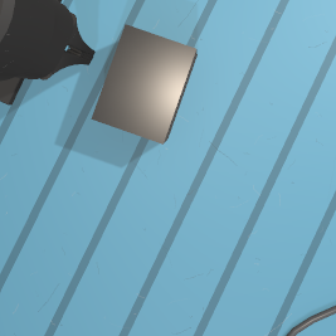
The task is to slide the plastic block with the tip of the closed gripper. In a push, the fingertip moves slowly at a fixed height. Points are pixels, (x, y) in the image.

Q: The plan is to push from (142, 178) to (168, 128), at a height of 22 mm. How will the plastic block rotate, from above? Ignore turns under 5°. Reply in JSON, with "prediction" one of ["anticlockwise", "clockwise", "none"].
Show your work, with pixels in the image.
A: In the image, it goes mostly up.
The center of mass is at (148, 85).
The push's line passes right of the center of mass.
Pushing up, right of the center of mass, turns it counterclockwise.
Answer: {"prediction": "anticlockwise"}
